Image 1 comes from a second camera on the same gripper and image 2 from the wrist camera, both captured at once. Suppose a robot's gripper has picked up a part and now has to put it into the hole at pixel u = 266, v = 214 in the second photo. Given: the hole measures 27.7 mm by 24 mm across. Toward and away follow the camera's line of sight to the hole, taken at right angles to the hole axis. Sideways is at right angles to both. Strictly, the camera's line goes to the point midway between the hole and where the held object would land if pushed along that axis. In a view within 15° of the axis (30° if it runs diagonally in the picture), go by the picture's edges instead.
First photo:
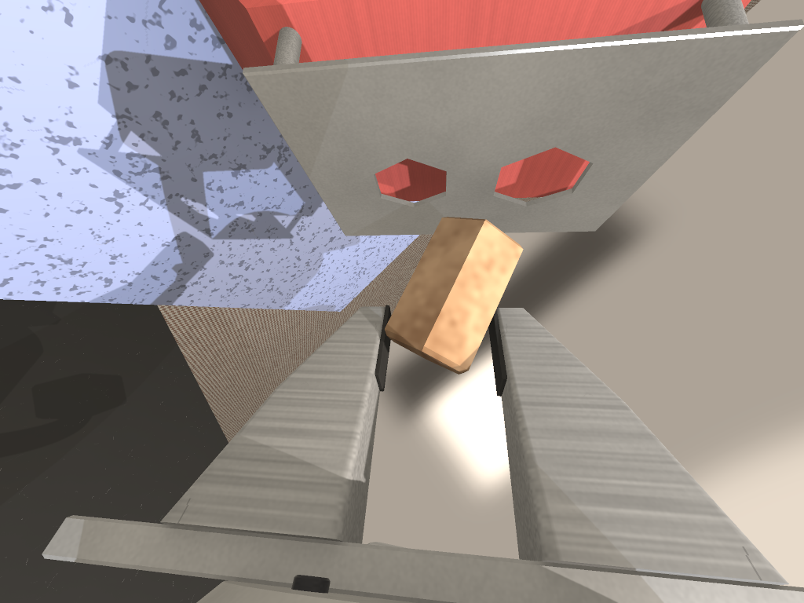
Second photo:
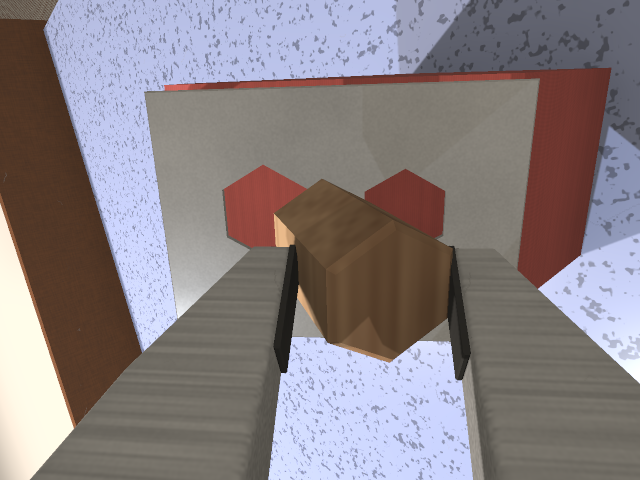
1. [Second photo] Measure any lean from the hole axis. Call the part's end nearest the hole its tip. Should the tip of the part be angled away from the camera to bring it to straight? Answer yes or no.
no
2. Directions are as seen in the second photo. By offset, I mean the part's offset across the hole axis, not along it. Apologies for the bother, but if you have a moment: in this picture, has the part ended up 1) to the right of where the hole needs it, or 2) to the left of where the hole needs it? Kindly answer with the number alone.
1
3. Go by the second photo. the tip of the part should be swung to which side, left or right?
right
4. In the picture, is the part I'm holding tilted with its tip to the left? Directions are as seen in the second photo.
Yes
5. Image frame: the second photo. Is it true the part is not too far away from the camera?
Yes
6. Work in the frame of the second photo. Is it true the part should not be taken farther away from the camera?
No
